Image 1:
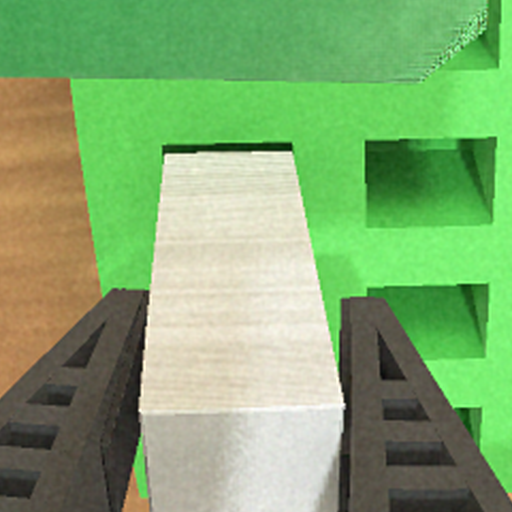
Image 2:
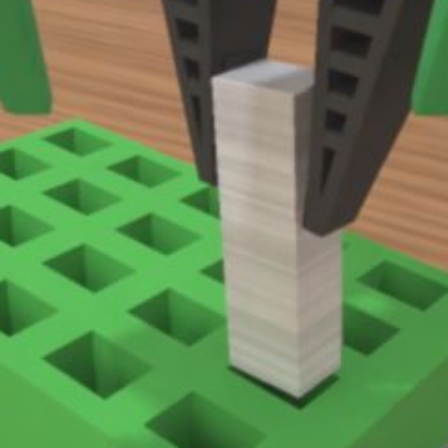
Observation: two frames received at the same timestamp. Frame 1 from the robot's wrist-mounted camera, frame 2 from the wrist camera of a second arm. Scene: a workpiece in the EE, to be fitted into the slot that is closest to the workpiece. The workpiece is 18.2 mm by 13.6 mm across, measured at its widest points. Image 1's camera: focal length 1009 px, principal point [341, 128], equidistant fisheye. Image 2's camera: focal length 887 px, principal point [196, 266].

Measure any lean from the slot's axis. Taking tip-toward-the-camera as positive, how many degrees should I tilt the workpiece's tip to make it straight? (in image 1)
5 degrees
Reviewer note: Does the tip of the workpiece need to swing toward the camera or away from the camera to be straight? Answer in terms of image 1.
The tip needs to swing 5° toward the camera.
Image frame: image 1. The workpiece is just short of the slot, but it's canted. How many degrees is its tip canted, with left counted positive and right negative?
+6°
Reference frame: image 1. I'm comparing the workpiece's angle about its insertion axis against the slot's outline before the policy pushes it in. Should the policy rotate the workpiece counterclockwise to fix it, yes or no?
Yes.
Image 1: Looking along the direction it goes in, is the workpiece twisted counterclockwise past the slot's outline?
No.
